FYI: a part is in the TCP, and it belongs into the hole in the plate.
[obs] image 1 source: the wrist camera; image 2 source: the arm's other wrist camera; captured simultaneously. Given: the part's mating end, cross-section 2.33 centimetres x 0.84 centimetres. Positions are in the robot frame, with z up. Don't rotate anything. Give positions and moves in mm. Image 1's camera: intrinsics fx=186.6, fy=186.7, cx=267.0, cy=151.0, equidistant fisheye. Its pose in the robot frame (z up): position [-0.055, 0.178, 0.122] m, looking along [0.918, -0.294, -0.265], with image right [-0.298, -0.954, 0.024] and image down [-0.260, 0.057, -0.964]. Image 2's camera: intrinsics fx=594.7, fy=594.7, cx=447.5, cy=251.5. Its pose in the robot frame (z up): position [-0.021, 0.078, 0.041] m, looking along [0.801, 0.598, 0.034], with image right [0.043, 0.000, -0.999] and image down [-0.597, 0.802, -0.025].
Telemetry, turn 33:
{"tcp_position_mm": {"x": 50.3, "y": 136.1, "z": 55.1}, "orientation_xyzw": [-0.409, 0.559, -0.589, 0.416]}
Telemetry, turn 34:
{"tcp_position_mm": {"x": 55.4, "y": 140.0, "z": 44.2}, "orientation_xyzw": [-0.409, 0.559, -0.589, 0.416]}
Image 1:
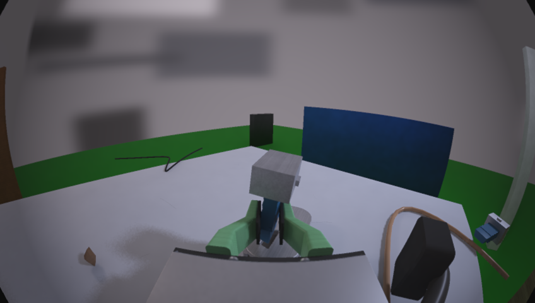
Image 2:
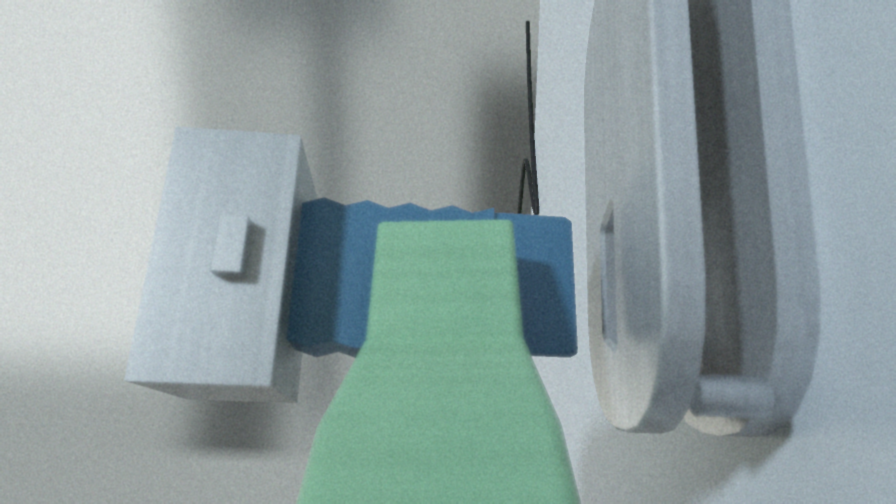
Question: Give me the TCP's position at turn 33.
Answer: {"x": 50.3, "y": 136.1, "z": 55.1}
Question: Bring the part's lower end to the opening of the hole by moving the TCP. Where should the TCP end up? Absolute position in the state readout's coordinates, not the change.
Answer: {"x": 56.6, "y": 137.9, "z": 37.8}
